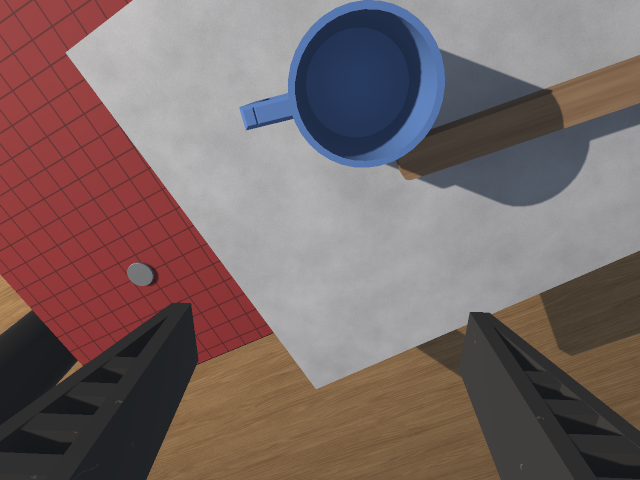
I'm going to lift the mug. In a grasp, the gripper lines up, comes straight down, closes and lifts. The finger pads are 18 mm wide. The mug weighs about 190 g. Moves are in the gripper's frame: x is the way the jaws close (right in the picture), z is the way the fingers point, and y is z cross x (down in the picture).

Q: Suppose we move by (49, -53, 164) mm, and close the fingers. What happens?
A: It's held firmly, and lifts cleanly.
